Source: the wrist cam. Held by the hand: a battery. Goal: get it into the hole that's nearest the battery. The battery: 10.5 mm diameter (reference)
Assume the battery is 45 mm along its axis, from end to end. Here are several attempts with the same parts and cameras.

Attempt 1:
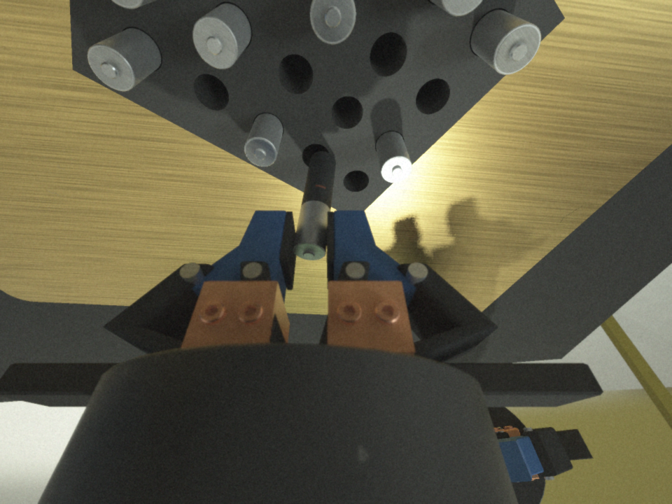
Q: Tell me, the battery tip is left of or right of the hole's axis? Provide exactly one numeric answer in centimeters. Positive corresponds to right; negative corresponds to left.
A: 0.30

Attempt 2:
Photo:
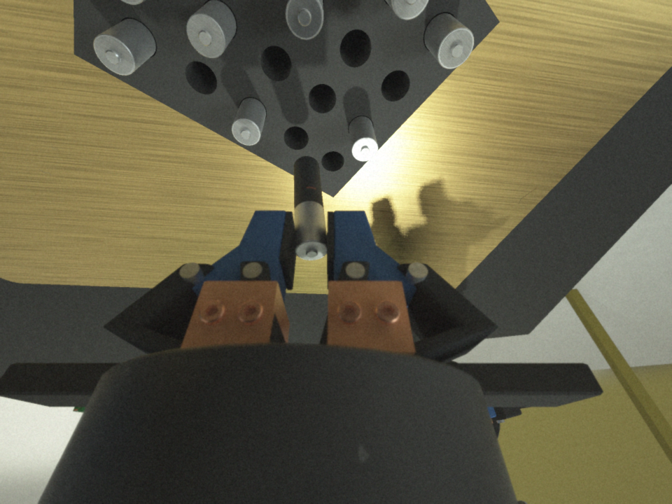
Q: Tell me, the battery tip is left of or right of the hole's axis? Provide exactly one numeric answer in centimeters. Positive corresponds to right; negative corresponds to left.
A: 0.52
